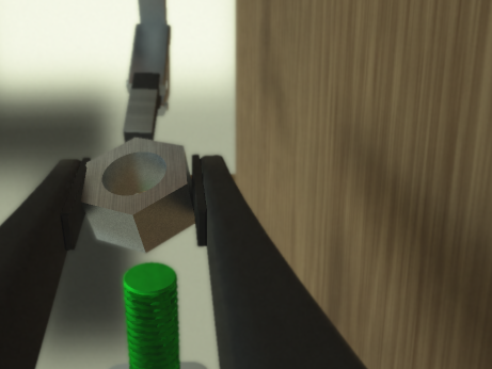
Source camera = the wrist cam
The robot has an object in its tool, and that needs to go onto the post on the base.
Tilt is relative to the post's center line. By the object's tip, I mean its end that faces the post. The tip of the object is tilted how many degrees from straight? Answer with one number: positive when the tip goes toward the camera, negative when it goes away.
-16.7°

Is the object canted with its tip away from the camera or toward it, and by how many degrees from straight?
Tip away from the camera, 16.7°

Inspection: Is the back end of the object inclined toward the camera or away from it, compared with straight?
The back end is inclined 16.7° toward the camera.

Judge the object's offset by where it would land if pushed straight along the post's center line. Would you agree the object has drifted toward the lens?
Yes

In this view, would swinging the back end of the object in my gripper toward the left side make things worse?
Yes
